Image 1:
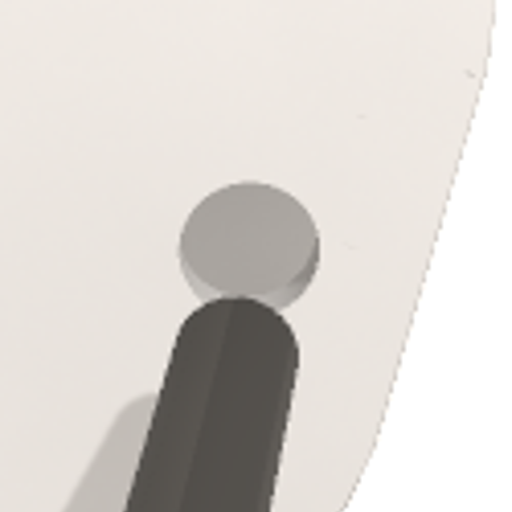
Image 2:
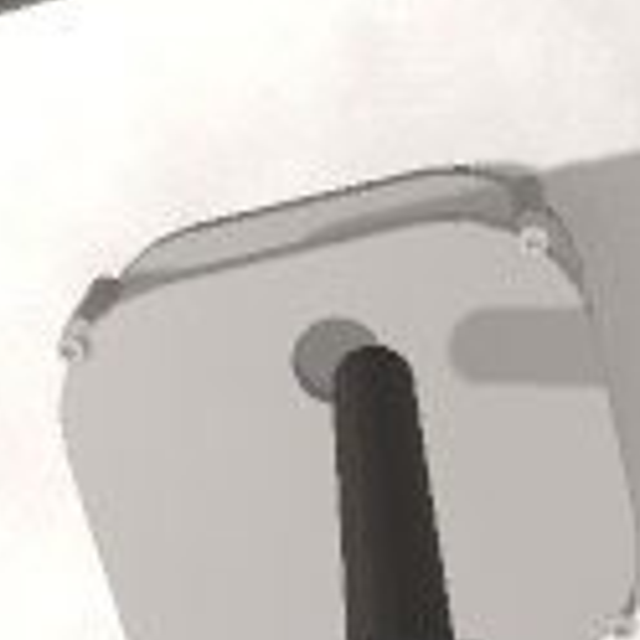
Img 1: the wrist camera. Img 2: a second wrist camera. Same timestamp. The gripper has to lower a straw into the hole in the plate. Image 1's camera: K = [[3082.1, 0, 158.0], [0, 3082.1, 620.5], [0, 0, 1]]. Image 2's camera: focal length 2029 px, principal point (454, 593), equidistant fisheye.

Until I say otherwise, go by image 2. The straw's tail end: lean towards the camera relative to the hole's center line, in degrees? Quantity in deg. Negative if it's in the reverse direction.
-4.0
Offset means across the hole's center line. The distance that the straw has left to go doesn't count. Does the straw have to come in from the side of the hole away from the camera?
No
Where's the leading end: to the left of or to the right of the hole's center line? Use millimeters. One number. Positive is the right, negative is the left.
5.1
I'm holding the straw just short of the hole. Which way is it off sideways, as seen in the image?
Right.
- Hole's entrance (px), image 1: (249, 250)
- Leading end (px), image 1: (236, 356)
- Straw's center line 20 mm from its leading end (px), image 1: (214, 443)
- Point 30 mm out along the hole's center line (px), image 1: (259, 360)
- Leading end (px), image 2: (373, 383)
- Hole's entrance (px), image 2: (337, 361)
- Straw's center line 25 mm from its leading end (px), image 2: (381, 464)
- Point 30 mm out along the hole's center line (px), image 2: (324, 434)
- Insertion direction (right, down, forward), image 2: [0.00, -0.41, 0.91]
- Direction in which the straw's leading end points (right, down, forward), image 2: [-0.08, -0.48, 0.87]
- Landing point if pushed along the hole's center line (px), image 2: (376, 353)
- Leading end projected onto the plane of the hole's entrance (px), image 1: (232, 307)
